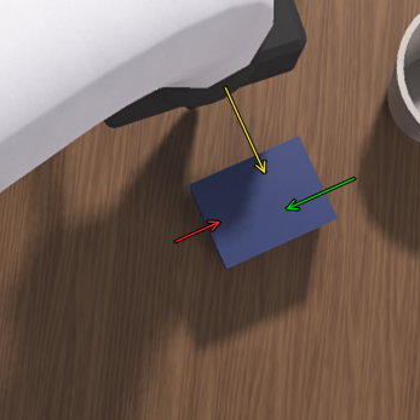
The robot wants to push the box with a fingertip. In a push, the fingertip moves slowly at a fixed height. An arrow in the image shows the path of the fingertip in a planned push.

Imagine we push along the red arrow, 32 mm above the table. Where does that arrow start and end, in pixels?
From (175, 241) to (218, 222)

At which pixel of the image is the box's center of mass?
(259, 205)

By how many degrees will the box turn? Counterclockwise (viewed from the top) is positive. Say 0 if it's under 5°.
0
